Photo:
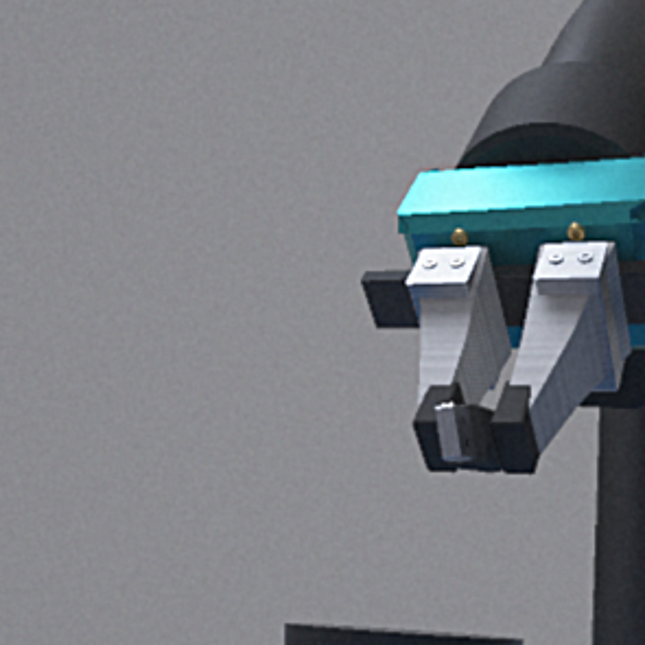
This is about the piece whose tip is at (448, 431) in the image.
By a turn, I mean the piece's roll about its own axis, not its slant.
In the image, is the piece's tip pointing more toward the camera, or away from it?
Toward
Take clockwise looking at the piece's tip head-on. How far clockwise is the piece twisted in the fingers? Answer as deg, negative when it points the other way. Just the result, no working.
-12
